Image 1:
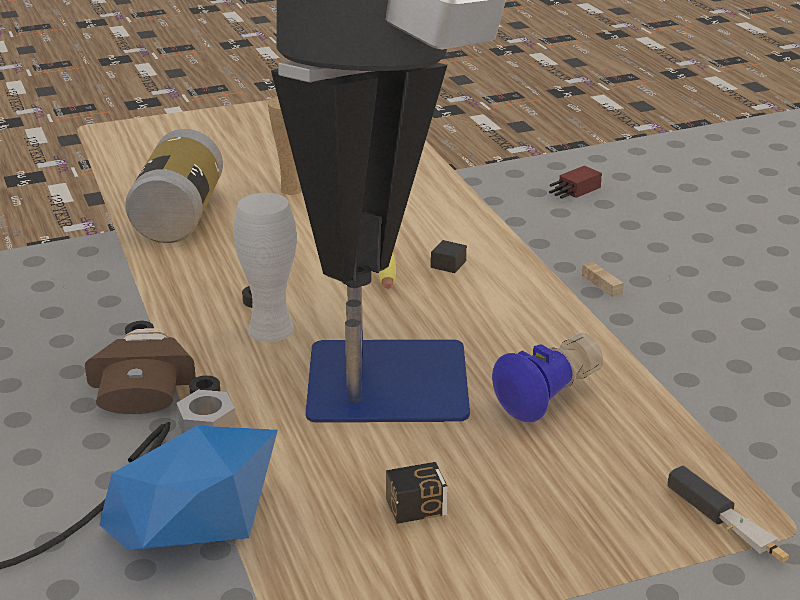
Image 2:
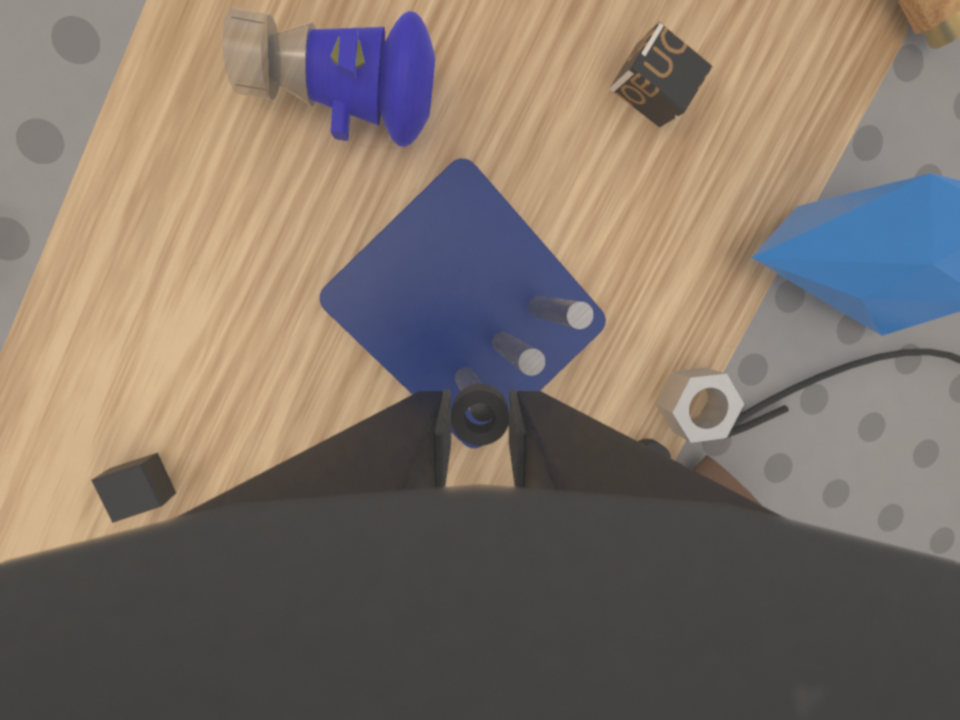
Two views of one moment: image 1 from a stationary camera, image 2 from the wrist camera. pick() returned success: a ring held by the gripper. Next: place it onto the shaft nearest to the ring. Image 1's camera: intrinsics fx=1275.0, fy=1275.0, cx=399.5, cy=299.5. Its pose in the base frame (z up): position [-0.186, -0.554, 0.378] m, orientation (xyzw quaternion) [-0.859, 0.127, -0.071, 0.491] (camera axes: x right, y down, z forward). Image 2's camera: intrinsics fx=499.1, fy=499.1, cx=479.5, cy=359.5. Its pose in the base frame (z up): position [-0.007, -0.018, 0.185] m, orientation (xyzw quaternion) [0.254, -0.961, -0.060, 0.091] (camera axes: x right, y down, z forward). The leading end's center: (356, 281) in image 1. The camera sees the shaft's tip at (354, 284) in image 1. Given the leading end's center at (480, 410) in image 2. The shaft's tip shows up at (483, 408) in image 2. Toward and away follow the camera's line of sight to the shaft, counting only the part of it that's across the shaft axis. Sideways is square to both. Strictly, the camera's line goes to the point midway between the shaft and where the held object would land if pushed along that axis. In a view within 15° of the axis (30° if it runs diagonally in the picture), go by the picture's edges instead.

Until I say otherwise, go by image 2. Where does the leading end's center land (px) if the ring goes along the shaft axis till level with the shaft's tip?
(479, 408)
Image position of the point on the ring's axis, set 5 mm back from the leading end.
(480, 416)
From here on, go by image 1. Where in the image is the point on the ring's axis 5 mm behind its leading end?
(356, 272)
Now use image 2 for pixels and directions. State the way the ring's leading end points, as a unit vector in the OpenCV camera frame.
[0.00, -0.24, 0.97]
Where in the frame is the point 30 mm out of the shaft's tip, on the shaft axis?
(504, 442)
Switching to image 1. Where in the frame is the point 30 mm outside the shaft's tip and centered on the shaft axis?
(353, 233)
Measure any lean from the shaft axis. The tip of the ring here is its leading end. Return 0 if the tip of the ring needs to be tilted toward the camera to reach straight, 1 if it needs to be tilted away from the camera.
1
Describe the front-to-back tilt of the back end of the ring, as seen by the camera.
Leaning away from the camera
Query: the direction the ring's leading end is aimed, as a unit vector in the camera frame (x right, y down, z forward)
[-0.04, 0.93, 0.36]
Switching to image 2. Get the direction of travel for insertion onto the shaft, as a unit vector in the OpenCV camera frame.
[-0.15, -0.16, 0.98]
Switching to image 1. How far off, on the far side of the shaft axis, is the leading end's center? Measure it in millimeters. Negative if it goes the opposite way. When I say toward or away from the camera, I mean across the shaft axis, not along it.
0.9
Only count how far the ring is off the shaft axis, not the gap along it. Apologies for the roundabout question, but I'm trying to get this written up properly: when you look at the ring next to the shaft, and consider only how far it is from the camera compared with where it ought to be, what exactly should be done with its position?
Move it closer to the camera
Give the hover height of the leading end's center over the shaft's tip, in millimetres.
1.4 mm
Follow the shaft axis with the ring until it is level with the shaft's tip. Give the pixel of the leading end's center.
(356, 283)
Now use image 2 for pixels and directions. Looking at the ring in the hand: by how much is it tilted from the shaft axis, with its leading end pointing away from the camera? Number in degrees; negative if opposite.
-0.1
